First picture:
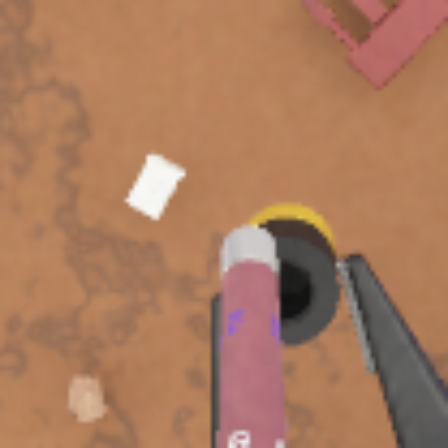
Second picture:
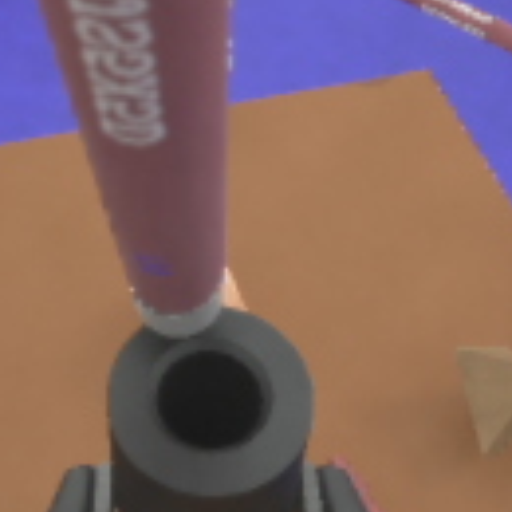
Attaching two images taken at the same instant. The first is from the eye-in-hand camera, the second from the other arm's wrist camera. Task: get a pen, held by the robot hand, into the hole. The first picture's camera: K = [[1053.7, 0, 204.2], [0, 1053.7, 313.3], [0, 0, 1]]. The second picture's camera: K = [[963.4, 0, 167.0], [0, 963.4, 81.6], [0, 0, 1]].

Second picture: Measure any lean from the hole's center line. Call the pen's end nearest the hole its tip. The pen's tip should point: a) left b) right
a
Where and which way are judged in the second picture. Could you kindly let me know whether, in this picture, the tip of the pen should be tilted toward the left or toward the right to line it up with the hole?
The tip should be tilted toward the left.
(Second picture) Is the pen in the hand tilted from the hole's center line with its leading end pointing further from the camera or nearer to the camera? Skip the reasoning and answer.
Further
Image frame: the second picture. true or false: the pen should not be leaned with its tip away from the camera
true
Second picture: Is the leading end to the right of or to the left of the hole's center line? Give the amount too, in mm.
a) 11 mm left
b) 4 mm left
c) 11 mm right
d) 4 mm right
b
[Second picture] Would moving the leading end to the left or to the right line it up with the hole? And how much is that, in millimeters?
Right, 4 mm
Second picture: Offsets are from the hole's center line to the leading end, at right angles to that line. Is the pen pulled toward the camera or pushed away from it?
pushed
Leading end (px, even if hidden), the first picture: [249, 246]
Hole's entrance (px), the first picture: [282, 293]
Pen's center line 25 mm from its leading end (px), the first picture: [250, 318]
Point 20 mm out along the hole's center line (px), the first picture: [279, 318]
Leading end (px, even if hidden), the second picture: [178, 293]
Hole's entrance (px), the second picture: [209, 392]
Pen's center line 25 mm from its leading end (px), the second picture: [169, 232]
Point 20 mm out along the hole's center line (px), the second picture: [215, 291]
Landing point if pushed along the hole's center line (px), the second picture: [178, 304]
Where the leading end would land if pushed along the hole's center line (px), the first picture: [250, 243]
